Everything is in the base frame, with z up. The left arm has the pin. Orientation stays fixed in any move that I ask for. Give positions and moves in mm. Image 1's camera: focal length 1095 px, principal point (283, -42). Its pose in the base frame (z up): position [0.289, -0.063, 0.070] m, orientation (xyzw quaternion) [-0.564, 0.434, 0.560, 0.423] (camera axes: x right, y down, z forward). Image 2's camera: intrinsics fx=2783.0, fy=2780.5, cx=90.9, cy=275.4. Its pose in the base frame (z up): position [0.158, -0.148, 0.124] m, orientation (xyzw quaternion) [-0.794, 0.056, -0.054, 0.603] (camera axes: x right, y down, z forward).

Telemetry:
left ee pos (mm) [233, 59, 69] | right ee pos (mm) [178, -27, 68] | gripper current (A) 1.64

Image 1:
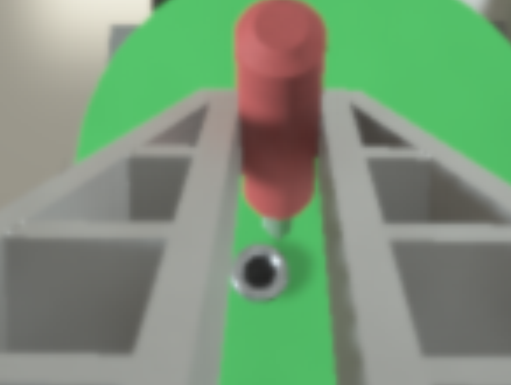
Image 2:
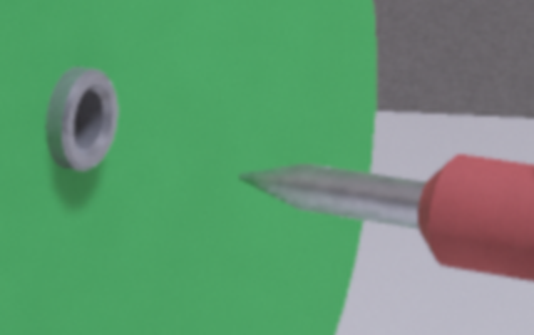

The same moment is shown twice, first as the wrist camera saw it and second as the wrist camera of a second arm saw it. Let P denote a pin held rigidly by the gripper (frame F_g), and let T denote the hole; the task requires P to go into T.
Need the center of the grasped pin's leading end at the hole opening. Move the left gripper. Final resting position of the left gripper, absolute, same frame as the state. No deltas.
[222, 69, 72]

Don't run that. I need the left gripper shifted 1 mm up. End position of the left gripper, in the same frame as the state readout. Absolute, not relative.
[233, 59, 70]
